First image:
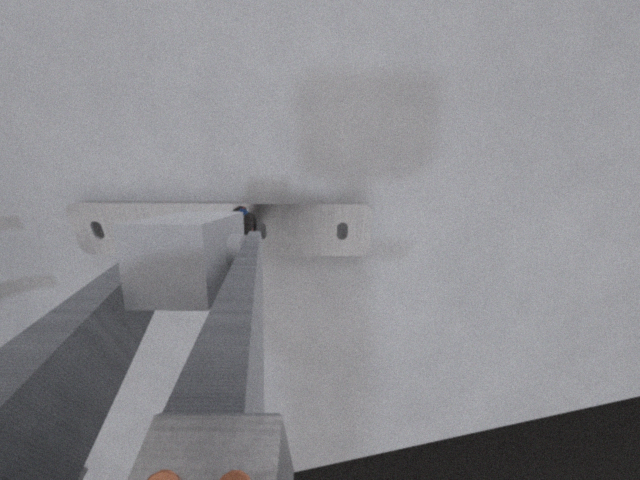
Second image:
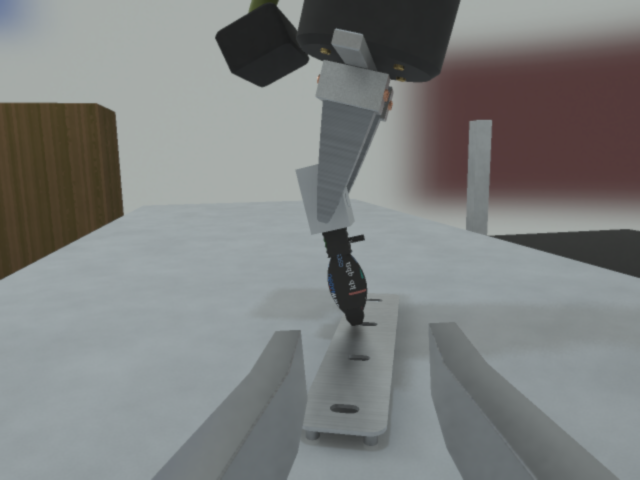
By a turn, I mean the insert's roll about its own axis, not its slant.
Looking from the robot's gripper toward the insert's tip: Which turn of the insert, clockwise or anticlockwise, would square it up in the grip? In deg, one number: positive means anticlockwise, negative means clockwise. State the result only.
0
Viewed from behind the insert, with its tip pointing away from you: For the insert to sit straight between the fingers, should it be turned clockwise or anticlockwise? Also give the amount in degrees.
0 degrees
